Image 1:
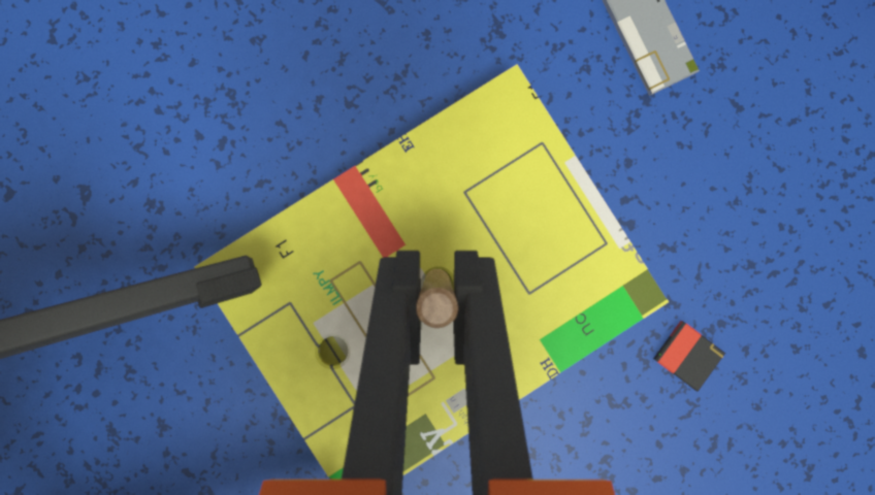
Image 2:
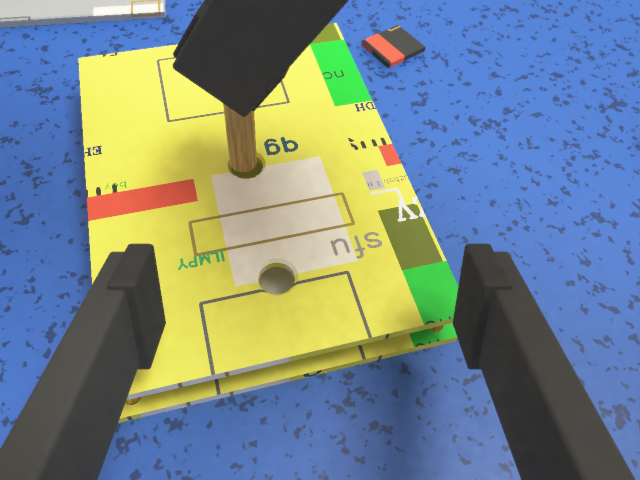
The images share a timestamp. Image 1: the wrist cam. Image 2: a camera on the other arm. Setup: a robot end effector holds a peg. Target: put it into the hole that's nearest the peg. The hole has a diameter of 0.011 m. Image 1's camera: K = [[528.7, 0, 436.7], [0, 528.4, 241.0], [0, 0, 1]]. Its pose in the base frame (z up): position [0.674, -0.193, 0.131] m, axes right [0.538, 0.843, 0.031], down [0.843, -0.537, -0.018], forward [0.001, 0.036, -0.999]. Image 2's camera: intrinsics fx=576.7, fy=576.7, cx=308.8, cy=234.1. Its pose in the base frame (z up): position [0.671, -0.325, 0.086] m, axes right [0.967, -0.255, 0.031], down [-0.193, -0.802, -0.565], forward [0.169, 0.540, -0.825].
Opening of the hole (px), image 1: (438, 284)
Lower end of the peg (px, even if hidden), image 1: (437, 281)
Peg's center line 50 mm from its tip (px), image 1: (437, 296)
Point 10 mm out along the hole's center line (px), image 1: (439, 285)
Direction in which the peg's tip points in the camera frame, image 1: [0.00, 0.00, 1.00]
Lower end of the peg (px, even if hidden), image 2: (243, 163)
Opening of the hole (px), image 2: (246, 164)
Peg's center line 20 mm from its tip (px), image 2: (240, 122)
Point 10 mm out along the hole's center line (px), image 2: (244, 143)
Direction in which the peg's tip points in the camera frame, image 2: [-0.04, 0.53, 0.84]
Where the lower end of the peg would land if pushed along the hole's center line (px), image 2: (243, 164)
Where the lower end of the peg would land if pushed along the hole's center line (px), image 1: (437, 281)
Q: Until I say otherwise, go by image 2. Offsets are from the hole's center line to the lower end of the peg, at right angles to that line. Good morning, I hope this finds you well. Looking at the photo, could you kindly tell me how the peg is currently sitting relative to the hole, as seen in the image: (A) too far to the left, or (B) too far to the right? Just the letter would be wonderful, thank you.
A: A
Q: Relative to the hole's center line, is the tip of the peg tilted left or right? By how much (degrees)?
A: Left, 0.4 degrees
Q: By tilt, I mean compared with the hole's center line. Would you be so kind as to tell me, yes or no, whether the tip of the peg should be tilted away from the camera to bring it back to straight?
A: No
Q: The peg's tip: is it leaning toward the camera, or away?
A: away
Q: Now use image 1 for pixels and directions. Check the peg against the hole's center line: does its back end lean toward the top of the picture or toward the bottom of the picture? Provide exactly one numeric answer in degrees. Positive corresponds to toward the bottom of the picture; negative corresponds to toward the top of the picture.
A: 1.3
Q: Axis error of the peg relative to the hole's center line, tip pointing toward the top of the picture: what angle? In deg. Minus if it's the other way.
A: 1.3
